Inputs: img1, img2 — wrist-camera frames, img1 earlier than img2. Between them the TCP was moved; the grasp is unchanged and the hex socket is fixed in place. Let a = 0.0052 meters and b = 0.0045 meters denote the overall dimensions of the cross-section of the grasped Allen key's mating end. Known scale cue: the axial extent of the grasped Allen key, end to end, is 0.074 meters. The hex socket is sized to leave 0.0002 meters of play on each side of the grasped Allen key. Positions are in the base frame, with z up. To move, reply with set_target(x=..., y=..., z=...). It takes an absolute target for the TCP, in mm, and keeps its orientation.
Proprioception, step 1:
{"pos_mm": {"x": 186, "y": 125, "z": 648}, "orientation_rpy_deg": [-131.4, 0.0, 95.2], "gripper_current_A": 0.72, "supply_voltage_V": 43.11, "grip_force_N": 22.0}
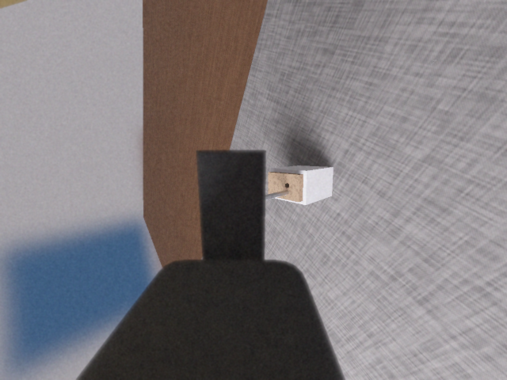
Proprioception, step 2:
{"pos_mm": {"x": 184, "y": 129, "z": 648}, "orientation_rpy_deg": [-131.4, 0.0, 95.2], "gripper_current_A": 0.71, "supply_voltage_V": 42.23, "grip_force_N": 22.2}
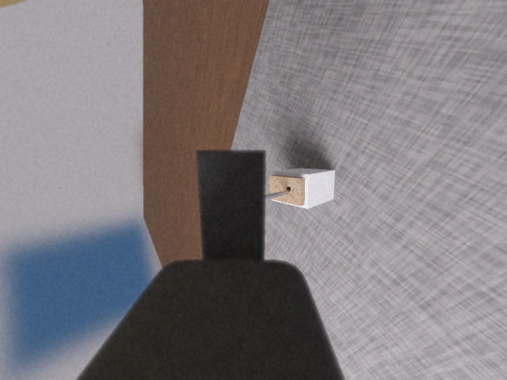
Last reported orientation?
[-131.4, 0.0, 95.2]
